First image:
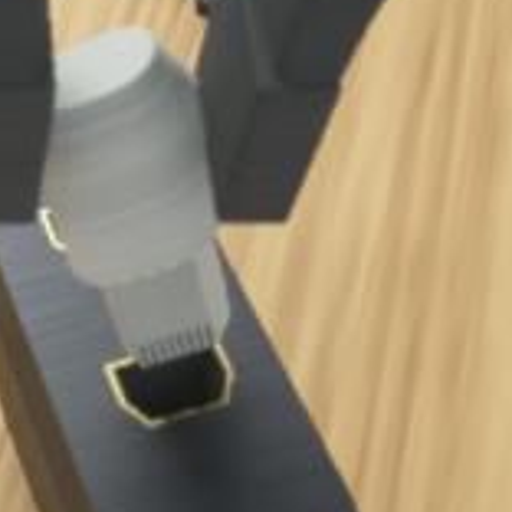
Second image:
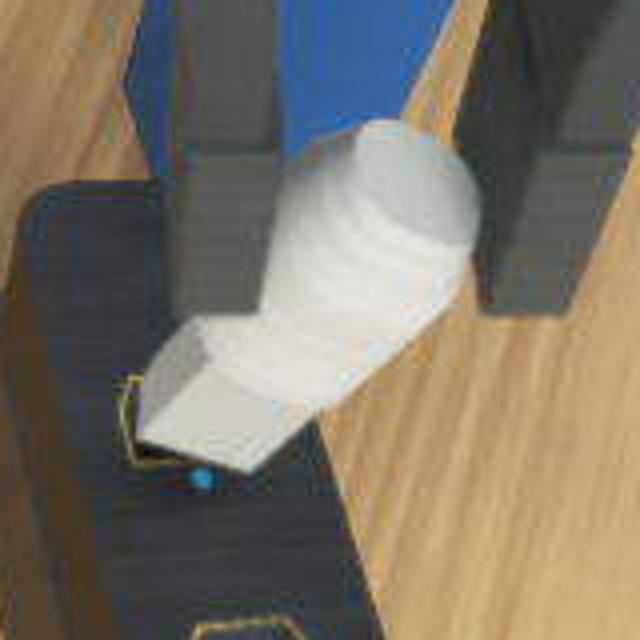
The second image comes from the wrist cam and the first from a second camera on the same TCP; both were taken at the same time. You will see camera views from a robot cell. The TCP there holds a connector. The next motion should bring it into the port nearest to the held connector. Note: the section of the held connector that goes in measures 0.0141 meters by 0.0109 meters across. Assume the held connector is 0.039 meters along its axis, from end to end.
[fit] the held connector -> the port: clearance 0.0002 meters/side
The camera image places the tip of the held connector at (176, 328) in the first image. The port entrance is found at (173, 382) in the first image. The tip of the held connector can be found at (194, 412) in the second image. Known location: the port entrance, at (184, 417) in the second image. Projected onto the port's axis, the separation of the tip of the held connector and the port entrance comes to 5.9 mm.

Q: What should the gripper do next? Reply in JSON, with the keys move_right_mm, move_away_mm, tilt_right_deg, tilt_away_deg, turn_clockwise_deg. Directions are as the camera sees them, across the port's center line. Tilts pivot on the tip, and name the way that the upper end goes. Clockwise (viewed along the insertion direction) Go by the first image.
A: {"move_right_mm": 0.1, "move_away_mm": -4.0, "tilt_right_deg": 16, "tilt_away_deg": -3, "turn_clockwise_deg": -13}
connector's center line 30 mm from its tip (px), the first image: (114, 136)
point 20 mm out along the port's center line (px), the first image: (179, 269)
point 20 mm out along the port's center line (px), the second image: (234, 293)
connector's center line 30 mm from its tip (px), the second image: (358, 245)
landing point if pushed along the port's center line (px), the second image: (180, 445)
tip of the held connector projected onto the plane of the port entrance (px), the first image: (174, 359)
